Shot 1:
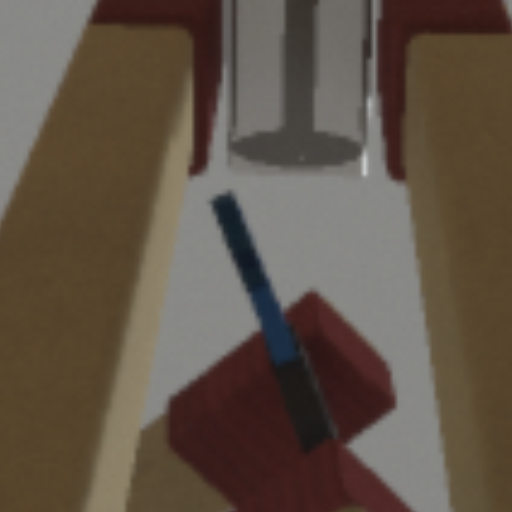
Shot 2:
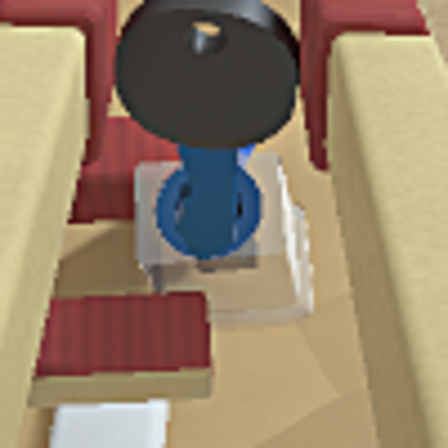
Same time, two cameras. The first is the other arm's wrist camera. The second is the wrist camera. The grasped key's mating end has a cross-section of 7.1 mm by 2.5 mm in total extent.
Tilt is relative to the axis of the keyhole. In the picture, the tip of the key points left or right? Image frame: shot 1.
left
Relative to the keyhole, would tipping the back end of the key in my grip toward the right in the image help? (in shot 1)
No
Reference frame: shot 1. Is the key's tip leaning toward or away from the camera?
It's leaning toward the camera.
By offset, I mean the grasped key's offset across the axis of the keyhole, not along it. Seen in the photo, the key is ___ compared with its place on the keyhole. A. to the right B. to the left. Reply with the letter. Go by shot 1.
B
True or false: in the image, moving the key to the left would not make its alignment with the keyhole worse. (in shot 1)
False
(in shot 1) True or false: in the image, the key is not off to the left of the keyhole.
False
